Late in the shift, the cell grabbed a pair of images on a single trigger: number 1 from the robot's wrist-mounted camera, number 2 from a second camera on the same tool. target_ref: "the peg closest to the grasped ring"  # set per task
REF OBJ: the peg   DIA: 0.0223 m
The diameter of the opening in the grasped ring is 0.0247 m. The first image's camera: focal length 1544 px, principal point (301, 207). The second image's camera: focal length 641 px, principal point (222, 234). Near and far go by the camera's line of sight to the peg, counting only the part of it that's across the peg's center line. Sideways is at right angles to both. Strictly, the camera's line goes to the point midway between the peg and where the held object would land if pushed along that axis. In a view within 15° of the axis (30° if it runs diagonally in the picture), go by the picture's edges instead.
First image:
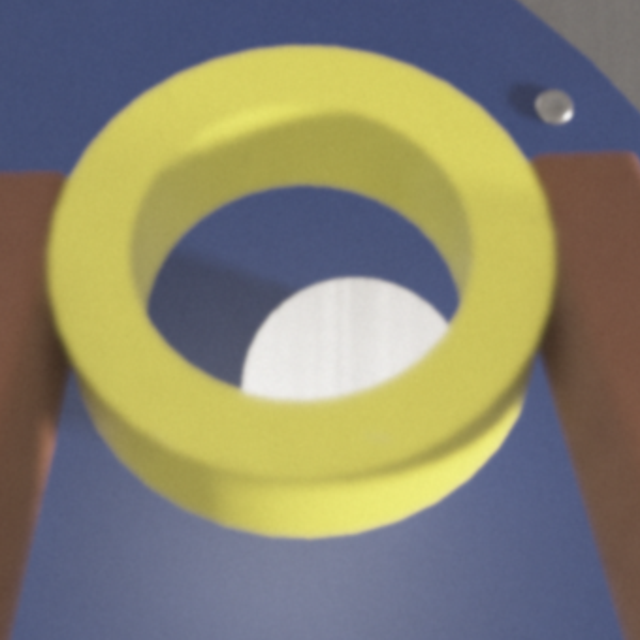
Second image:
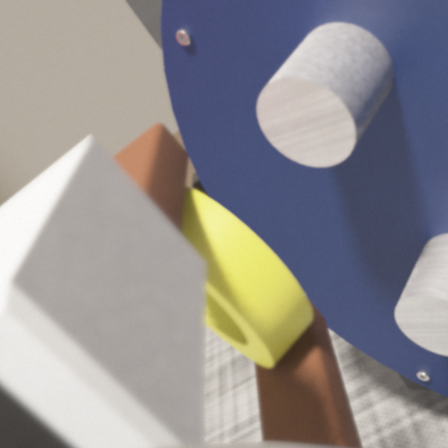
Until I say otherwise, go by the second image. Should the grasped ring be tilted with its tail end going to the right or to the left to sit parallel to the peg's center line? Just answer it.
Right
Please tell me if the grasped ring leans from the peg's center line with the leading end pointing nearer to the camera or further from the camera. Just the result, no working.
Nearer
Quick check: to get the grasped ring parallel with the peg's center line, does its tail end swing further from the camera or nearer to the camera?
Nearer
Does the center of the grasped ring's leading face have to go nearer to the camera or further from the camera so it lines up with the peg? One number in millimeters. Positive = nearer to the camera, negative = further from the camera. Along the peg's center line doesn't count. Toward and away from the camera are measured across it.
4.2
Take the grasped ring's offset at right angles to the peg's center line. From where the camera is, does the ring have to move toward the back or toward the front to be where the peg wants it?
front
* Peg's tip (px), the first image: (356, 389)
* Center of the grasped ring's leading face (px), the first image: (303, 316)
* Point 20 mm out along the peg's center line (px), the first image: (366, 363)
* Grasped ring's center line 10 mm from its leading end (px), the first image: (301, 249)
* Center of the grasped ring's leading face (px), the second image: (236, 255)
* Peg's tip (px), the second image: (304, 124)
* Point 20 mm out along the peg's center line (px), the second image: (259, 185)
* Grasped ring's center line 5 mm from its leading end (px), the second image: (218, 274)
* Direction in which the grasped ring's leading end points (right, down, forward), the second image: [0.67, -0.70, 0.25]
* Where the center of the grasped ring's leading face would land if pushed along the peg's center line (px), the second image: (311, 147)
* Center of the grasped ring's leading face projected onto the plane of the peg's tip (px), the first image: (300, 370)
